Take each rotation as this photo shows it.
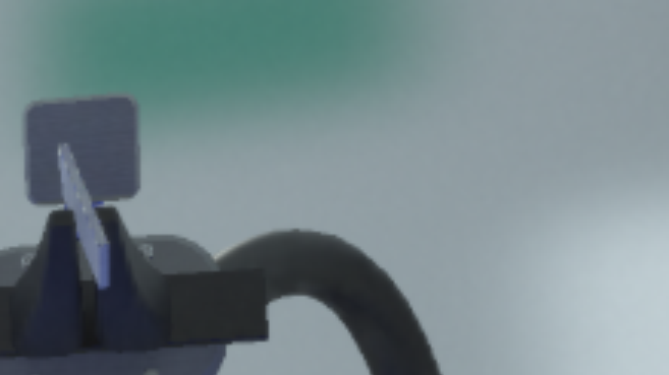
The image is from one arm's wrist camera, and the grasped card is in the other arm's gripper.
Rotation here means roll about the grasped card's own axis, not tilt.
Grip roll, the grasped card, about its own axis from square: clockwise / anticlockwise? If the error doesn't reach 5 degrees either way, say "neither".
anticlockwise

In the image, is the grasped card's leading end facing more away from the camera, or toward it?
toward
